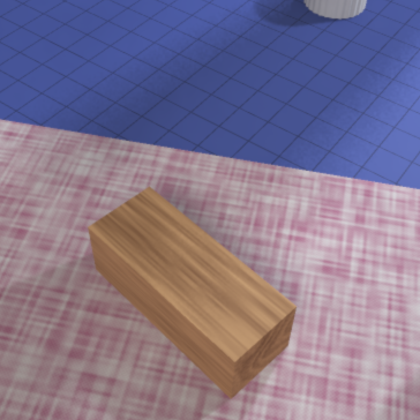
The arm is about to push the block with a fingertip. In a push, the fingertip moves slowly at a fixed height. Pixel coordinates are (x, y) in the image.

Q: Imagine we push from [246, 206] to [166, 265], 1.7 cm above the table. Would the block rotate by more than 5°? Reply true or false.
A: true
